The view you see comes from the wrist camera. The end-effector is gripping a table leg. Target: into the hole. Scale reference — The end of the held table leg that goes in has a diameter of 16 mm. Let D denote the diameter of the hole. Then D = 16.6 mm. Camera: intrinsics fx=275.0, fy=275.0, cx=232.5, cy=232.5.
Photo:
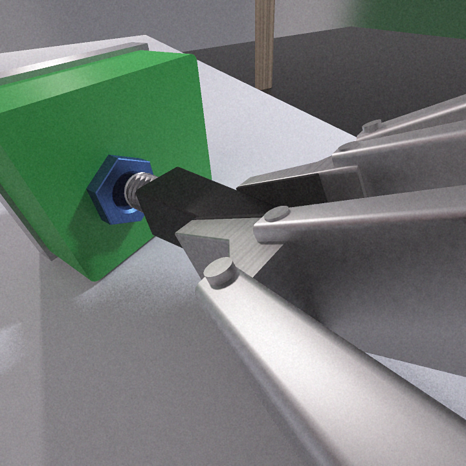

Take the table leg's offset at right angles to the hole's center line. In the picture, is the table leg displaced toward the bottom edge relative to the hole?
No
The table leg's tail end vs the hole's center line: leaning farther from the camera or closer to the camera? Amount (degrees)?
7 degrees closer
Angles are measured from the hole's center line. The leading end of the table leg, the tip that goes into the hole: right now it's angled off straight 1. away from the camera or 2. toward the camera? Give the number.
1
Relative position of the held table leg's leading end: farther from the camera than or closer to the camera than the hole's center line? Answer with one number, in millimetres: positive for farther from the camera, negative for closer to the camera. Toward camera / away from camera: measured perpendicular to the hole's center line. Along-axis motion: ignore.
-2.8
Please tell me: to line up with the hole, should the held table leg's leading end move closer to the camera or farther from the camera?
Farther
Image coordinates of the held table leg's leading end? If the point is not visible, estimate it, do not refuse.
[140, 190]
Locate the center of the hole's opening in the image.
[131, 192]
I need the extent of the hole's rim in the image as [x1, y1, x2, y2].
[114, 174, 146, 210]
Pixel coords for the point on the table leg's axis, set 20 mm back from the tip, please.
[171, 203]
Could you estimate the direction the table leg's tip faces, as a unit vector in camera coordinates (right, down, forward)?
[-0.76, -0.33, 0.56]
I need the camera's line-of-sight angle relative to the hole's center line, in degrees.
42
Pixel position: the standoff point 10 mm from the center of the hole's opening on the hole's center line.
[146, 199]
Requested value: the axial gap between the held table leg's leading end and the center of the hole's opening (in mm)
7.8
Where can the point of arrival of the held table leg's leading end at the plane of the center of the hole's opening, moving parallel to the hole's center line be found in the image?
[128, 185]
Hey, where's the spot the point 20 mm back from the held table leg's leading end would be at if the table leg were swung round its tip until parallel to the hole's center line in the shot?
[175, 205]
